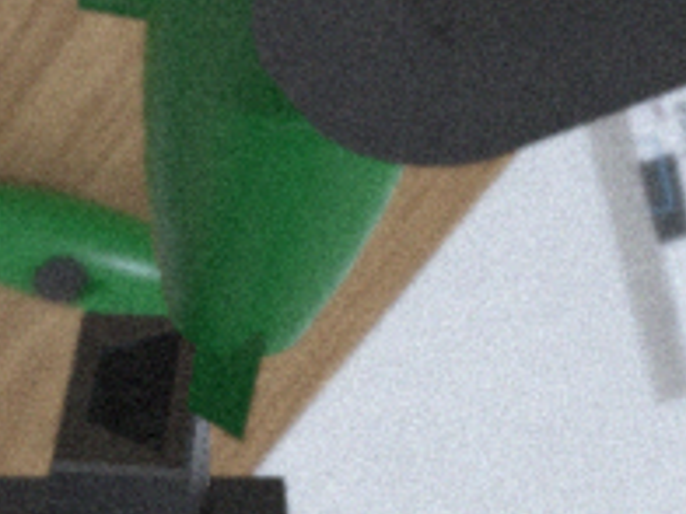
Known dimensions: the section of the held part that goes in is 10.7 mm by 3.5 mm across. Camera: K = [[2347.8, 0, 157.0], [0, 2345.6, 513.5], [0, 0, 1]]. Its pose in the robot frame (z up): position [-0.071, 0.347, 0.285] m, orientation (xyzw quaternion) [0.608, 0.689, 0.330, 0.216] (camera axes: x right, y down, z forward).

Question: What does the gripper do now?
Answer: Tilt the held part's back end 7.7° left and 9.2° to the far side, pivoting on its tip. Shift the held part 5.2 mm left and 0.6 mm to the far side. Then slide it straight in.
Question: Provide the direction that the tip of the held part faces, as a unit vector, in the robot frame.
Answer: [1.00, 0.04, -0.05]
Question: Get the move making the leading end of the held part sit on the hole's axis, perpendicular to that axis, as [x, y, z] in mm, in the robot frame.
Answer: [0.9, -5.0, -1.2]
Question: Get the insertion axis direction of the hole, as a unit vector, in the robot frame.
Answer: [0.98, 0.16, 0.13]
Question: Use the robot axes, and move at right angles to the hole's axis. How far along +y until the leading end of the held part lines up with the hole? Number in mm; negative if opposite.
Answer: -5.0
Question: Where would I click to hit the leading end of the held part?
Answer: (221, 377)
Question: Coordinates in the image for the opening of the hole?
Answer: (133, 386)
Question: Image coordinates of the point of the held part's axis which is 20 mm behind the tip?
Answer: (279, 107)
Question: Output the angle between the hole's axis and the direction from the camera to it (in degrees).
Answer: 54.2°
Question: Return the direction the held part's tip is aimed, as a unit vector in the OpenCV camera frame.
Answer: [-0.13, 0.66, 0.74]
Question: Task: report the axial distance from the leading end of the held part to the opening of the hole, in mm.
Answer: 1.1 mm
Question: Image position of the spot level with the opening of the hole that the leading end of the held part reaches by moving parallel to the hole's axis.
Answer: (221, 392)
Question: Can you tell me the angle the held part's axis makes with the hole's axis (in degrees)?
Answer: 12.0°
